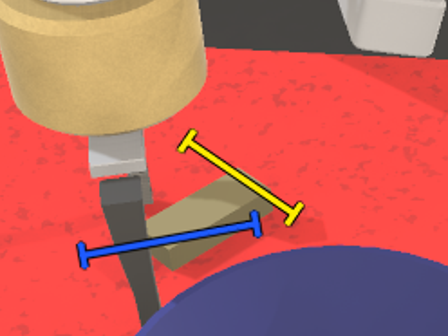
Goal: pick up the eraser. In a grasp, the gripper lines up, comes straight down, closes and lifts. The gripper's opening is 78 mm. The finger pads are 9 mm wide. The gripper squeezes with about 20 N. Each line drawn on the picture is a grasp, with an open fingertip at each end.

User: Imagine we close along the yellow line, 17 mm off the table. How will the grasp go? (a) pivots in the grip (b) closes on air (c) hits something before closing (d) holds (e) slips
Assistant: b
